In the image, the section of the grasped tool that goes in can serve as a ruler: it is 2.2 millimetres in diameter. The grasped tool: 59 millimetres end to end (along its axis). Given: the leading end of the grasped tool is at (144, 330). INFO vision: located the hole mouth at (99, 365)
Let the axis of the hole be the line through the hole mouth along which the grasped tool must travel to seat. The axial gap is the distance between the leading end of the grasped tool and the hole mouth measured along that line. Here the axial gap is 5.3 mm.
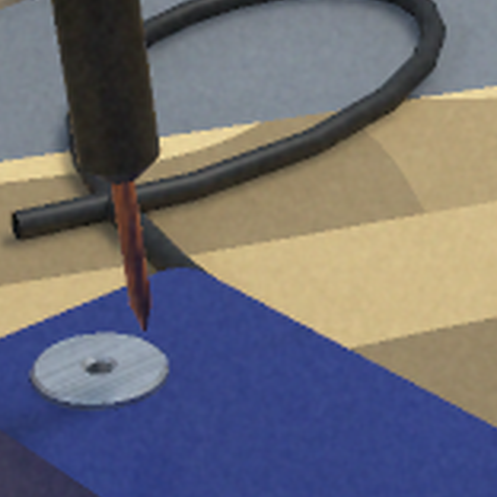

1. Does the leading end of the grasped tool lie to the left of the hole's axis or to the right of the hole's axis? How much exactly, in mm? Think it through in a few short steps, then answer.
Tip at (144, 330), hole at (99, 365)
Gap along the axis ≈ 5.3 mm
Pushed straight in, it lands at (147, 377)
Its miss has a component of 47.5 px to the right
Scale that way ≈ 10.21 px/mm
Offset = 47.5 / 10.21 = 4.7 mm
Answer: 4.7 mm right
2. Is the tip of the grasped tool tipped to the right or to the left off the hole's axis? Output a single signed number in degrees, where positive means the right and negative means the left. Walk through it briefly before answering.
Tip at (144, 330)
30 mm back along its center line: (102, 43)
If it were straight, that would be at (127, 37)
The difference has a component of 25.2 px to the left
At about 11.31 px/mm, that's 25.2 / 11.31 = 2.2 mm
Its back end leans asin(2.2 / 30) = 4° that way, so its tip points to the right
Answer: 4
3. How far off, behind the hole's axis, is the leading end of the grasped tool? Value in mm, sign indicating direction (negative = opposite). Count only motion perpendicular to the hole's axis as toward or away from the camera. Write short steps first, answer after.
Tip at (144, 330), hole at (99, 365)
Gap along the axis ≈ 5.3 mm
Pushed straight in, it lands at (147, 377)
Its miss has a component of 16.1 px toward the viewer
Scale that way ≈ 5.16 px/mm
Offset = 16.1 / 5.16 = 3.1 mm
Answer: -3.1
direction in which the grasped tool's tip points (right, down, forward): [0.08, 0.83, 0.55]
